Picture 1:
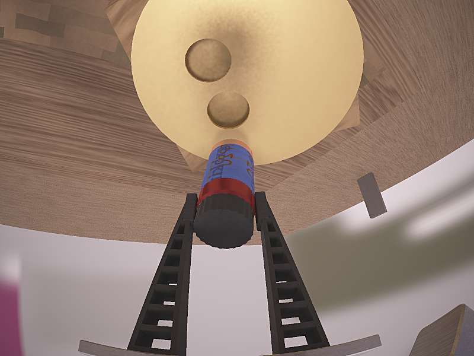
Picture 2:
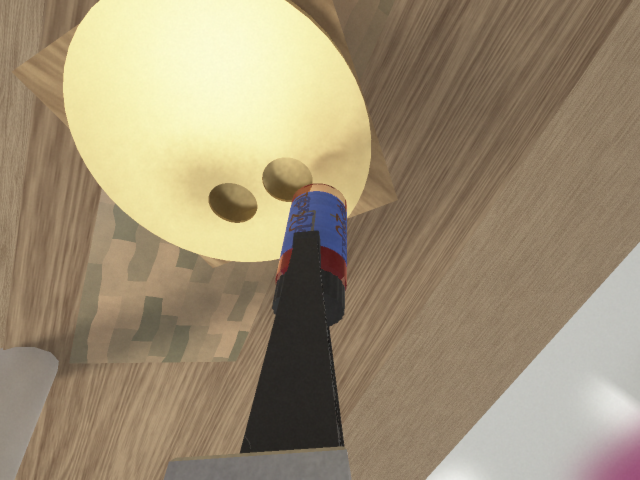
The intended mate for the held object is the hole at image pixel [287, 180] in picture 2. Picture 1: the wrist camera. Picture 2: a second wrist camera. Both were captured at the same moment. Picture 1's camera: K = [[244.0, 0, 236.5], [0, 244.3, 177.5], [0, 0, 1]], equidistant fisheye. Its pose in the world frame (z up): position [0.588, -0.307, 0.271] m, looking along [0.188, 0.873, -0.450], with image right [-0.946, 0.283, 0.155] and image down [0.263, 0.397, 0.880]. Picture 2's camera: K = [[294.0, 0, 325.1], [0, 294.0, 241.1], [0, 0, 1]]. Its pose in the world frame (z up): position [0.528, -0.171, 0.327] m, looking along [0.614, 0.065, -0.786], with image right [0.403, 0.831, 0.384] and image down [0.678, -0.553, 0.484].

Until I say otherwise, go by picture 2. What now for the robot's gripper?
Swing the held object's tail end 5° right and 5° to the near side, pivoting on its leading end. Shift the held object 0.0217 m left and 0.0057 m to the far side. Then slide it straight in.
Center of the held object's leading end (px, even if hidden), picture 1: [231, 157]
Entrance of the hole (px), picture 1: [228, 110]
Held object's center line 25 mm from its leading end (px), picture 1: [229, 176]
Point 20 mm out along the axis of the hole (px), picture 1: [228, 121]
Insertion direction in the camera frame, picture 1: [-0.03, -0.66, 0.75]
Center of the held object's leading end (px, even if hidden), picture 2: [319, 204]
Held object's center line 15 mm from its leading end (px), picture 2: [317, 220]
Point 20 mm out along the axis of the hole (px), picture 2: [285, 196]
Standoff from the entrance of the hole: 0.0362 m
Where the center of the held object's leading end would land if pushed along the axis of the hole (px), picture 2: [318, 175]
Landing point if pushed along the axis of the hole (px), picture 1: [230, 133]

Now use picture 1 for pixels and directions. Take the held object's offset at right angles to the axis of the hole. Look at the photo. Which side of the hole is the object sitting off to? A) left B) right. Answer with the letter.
B

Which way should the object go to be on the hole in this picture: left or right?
left
